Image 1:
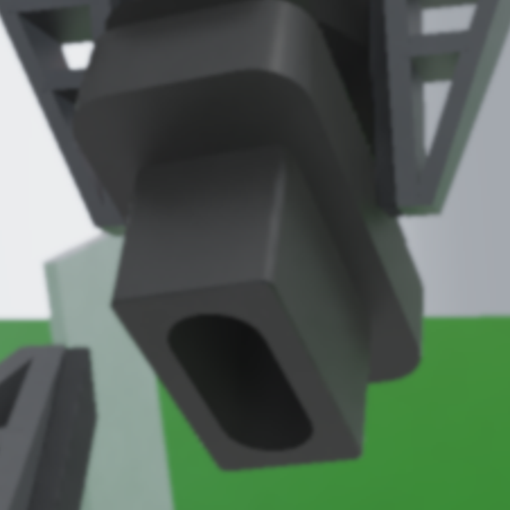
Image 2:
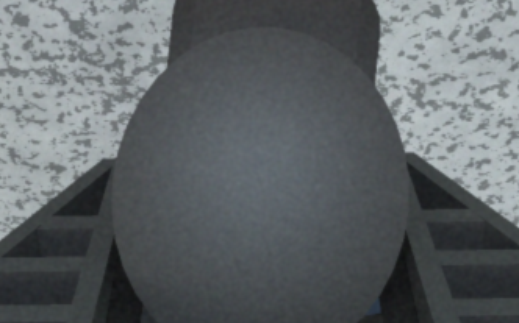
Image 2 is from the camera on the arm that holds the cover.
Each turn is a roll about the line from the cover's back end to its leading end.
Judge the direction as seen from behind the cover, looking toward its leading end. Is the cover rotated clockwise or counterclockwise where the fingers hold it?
Clockwise
